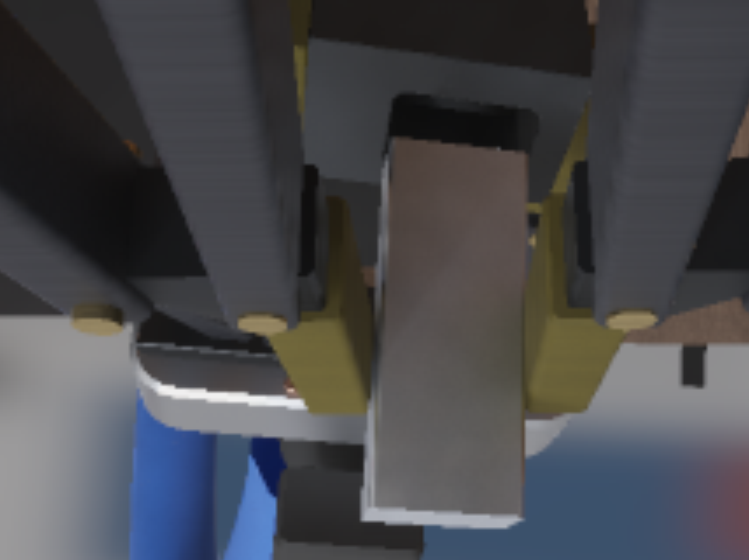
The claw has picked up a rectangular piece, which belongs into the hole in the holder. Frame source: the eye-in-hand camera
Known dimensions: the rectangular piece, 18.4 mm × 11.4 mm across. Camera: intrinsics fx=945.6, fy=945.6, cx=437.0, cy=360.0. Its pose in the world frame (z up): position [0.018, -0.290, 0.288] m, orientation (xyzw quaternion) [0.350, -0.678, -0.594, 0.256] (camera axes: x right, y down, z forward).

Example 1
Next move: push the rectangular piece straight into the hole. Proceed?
Not yet. Tilt the rectangular piece's back end 3 degrees to the right and 15 degrees nearer to the camera, pivoting on its tip. Move the rectangular piece 1.0 mm to the right and 3.4 mm further from the camera. Then push it straight in.
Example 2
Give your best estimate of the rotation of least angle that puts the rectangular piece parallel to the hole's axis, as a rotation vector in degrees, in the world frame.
[11, 11, 0]
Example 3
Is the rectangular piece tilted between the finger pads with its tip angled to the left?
no
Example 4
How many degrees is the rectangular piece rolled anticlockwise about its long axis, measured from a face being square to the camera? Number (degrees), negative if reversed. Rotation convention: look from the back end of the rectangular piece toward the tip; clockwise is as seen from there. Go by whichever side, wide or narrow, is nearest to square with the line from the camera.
-9
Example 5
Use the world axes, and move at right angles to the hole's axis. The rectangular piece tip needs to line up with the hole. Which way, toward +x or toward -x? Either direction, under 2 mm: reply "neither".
-x
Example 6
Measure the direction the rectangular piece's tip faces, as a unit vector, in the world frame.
[-0.09, 0.11, -0.99]
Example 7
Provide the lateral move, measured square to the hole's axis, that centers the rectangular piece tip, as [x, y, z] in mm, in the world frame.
[-3.1, 1.0, 1.3]
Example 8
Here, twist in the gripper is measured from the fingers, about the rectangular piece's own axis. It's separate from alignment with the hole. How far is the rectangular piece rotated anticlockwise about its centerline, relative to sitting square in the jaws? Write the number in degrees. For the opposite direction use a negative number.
-10
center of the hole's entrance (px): [460, 139]
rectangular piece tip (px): [453, 166]
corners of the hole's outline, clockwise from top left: [395, 92], [542, 112], [518, 181], [382, 164]
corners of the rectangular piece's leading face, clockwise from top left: [391, 136], [528, 153], [508, 192], [382, 178]
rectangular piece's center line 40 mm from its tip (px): [442, 451]
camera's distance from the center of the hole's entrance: 14.1 cm
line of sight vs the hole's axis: 44 degrees
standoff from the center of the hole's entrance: 8.7 mm
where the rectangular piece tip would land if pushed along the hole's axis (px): [452, 121]
